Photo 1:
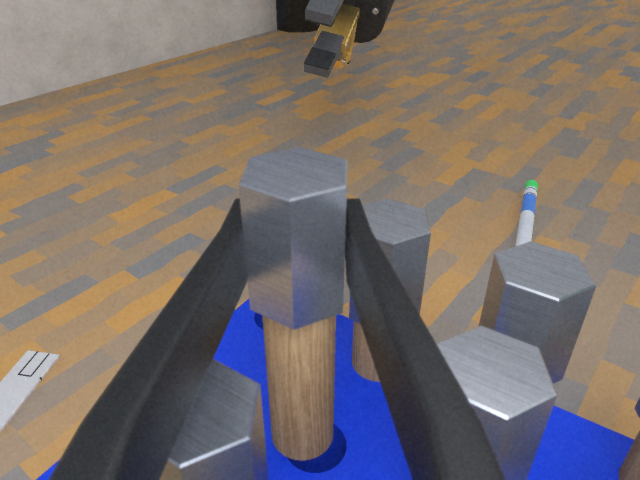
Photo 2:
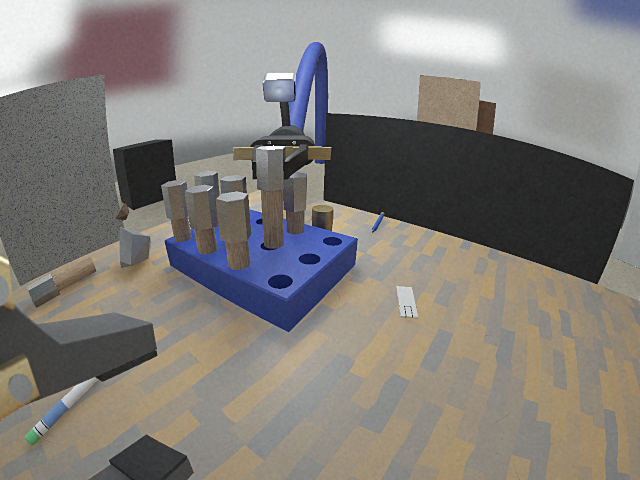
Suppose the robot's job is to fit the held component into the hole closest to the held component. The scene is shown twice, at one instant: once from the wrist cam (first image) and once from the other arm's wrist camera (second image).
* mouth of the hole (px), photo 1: [315, 444]
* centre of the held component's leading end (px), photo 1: [302, 432]
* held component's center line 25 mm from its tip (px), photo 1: [301, 385]
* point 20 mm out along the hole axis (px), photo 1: [315, 408]
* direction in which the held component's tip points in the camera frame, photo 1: [0.00, 0.83, 0.55]
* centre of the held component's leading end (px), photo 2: [274, 243]
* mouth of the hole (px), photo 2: [270, 245]
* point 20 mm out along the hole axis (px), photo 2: [269, 229]
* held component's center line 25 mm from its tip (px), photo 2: [273, 223]
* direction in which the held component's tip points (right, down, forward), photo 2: [-0.03, 0.89, 0.45]
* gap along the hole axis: 3 mm
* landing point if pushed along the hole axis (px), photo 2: [274, 246]
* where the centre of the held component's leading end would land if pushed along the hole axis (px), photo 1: [302, 438]
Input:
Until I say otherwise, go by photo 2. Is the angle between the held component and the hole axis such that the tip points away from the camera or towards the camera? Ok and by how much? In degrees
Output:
0°
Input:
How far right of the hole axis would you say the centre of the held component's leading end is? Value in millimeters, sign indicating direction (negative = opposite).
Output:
+4
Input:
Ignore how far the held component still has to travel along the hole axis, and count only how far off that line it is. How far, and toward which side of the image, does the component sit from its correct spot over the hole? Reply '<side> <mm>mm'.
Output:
right 4mm
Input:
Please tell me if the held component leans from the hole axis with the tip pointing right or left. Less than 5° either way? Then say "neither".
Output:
neither
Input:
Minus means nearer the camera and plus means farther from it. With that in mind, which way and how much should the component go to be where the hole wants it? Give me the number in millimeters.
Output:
+3 mm
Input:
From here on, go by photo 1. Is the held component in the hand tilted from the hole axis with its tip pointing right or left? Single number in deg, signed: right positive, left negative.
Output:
0
